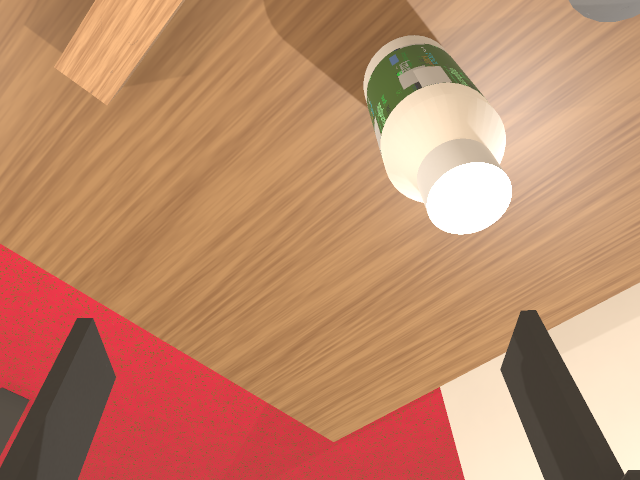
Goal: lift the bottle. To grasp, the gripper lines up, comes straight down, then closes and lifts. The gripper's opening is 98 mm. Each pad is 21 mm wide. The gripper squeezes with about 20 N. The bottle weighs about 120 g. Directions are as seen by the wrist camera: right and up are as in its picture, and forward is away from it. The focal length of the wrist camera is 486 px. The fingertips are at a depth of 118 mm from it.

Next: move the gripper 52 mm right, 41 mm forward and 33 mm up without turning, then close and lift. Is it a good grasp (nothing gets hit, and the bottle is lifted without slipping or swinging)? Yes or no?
No
